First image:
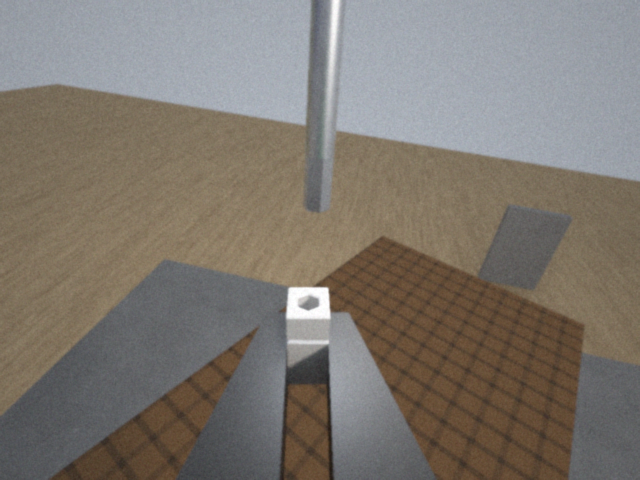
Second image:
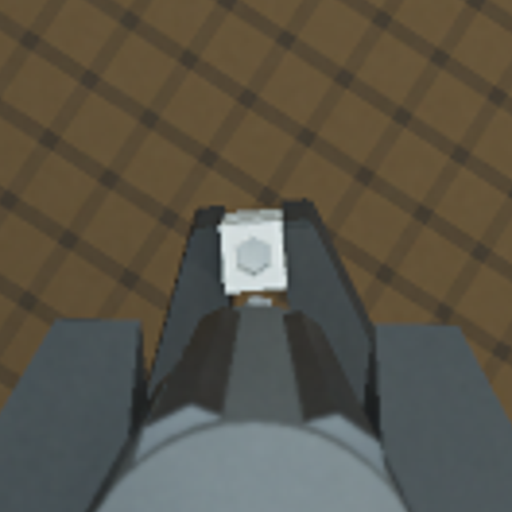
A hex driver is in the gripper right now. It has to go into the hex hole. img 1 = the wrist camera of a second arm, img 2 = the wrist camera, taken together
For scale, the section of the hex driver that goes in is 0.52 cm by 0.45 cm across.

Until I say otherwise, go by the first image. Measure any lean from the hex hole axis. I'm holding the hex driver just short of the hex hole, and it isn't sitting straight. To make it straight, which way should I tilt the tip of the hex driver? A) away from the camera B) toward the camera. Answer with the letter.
A
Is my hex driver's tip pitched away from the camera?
No.
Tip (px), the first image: (316, 208)
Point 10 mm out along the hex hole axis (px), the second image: (250, 265)
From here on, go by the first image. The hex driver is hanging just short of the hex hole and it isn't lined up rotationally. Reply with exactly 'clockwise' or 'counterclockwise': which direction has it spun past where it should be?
counterclockwise
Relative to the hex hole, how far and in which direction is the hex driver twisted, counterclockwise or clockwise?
It's twisted 14° counterclockwise.
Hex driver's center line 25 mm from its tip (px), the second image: (257, 329)
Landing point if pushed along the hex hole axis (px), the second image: (263, 286)
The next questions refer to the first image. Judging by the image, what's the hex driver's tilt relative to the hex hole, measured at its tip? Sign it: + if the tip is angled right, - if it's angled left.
-2°
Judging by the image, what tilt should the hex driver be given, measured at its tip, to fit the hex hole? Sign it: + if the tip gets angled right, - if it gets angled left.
2°
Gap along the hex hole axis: 2.65 cm
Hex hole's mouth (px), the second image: (252, 257)
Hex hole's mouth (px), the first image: (308, 301)
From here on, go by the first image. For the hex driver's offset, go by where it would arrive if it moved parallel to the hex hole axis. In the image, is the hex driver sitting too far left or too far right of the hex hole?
Right
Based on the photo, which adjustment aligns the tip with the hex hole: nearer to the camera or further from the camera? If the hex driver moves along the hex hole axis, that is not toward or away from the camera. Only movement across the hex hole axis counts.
Further
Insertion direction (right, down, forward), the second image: [0.01, 0.08, 1.00]
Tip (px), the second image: (257, 313)
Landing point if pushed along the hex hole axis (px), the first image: (314, 315)
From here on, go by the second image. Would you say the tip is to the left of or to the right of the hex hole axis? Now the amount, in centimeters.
Right, 0.17 cm
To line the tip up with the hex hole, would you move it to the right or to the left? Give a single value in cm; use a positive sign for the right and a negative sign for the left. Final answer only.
-0.17
